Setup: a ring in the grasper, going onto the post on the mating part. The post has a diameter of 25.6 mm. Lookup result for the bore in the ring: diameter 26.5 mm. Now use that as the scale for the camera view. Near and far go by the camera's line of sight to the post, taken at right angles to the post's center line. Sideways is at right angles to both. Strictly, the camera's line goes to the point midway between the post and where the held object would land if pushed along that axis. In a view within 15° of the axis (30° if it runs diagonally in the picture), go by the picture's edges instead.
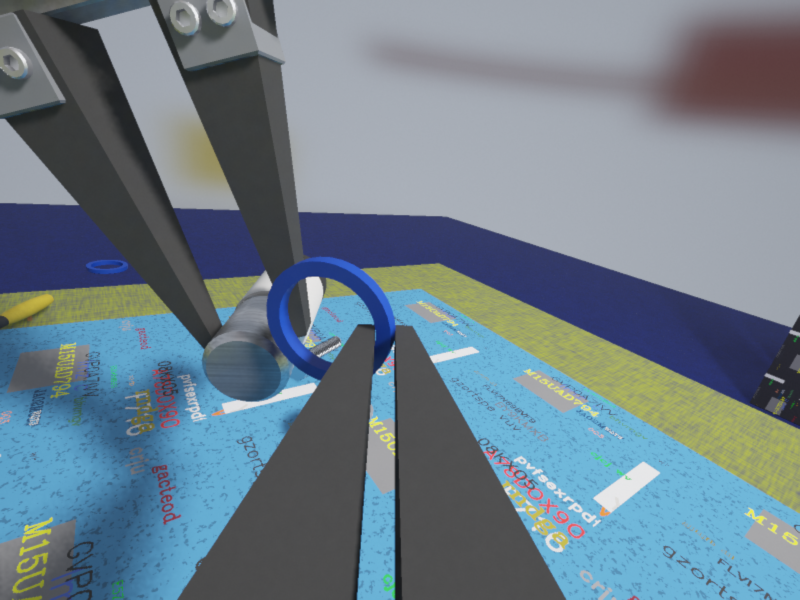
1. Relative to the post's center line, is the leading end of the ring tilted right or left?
right
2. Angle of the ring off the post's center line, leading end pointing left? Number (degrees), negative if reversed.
-17
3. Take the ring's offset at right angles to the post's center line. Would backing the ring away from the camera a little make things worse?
No
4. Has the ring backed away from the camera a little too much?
No
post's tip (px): (243, 372)
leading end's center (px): (333, 319)
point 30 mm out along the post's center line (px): (197, 452)
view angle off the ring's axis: 37°
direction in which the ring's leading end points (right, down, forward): [0.29, -0.38, 0.88]
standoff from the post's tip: 5.3 mm
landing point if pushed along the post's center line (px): (335, 310)
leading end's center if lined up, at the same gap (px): (237, 383)
